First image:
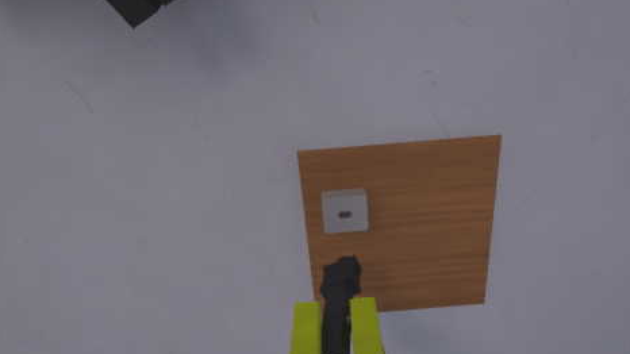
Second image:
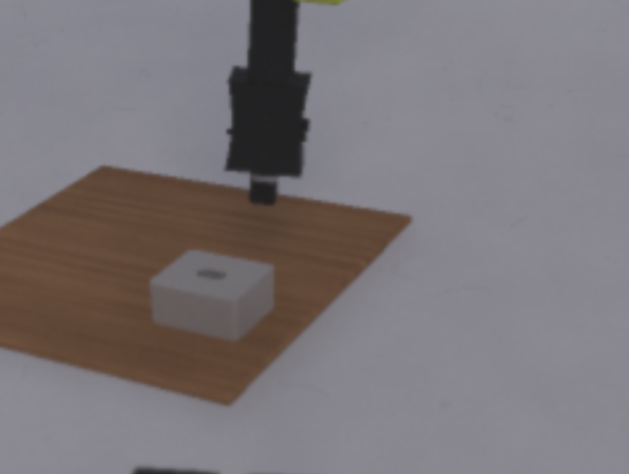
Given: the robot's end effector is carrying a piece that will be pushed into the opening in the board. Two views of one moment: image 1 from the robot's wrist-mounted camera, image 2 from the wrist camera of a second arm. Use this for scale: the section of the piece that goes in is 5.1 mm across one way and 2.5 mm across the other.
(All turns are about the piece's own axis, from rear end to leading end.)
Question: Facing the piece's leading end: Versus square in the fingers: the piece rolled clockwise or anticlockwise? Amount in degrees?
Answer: Clockwise, 21 deg
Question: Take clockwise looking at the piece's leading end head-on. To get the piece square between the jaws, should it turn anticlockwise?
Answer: Yes
